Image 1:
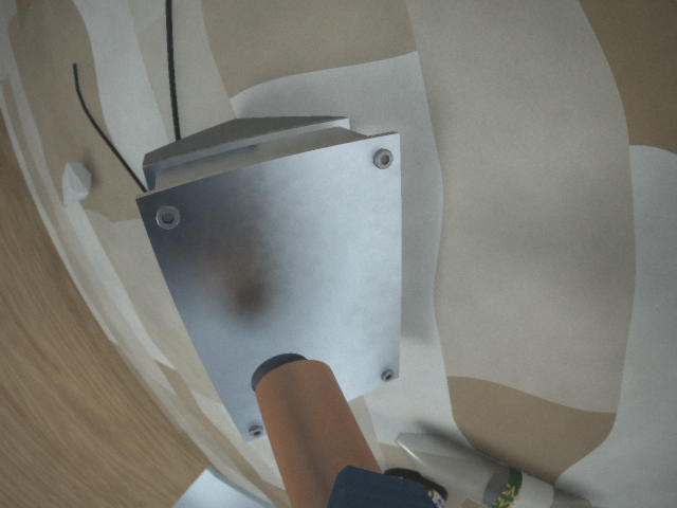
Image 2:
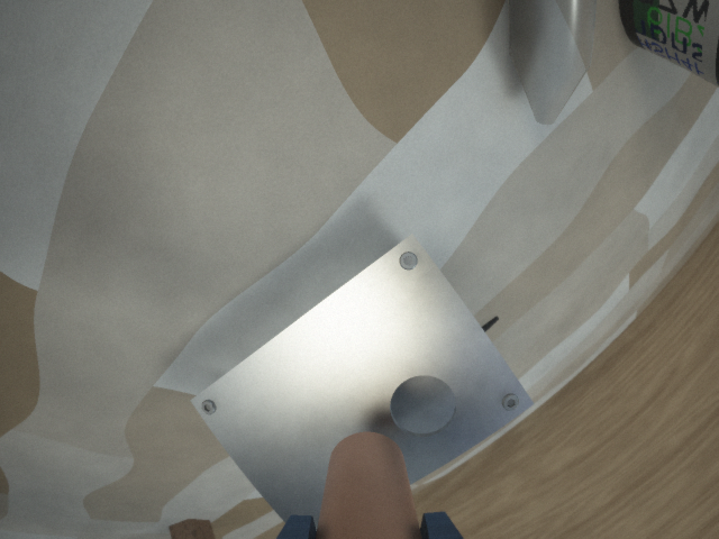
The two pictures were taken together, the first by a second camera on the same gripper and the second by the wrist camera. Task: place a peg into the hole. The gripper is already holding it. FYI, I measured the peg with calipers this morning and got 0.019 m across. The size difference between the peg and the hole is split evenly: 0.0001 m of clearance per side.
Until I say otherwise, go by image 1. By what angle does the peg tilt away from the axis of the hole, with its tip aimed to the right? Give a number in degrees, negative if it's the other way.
5
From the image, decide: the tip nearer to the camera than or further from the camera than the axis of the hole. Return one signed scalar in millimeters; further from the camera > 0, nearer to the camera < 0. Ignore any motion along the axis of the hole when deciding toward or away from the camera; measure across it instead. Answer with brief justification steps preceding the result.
Image 1: tip at [294, 385], hole at [281, 377]
Image 2: tip at [366, 465], hole at [423, 407]
Let g be the gap along the axis, d the offset away from image 1's camera, and s the offset to the right in image 1
s ≈ 2.1 mm
In image 1 it looks 3.1 mm out along the axis: 0.76 g + 0.65 d - 0.01 s = 3.1
In image 2 it looks 14.7 mm out along the axis: 0.33 g - 0.59 d - 0.74 s = 14.7
Solving: g = 18.7 mm, d = -17.1 mm
Answer: -17.1
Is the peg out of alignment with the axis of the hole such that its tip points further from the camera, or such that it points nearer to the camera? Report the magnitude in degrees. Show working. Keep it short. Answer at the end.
If it were straight, the peg would be seen about 51° from end-on
It's seen about 58° from end-on
Its back end leans 58 - 51 = 7° further from the camera, so its tip points nearer to the camera
Answer: nearer, 7 degrees
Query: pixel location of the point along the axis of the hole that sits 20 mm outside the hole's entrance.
[306, 427]
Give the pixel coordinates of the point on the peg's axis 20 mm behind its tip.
[324, 460]
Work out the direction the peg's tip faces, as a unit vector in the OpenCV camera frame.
[-0.37, -0.56, 0.74]
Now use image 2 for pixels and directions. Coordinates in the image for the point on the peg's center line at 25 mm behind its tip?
[368, 521]
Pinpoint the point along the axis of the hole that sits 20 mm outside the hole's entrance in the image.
[424, 433]
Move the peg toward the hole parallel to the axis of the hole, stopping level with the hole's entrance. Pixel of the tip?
[375, 436]
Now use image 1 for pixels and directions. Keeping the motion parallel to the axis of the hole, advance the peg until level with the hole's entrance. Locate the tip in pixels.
[270, 337]
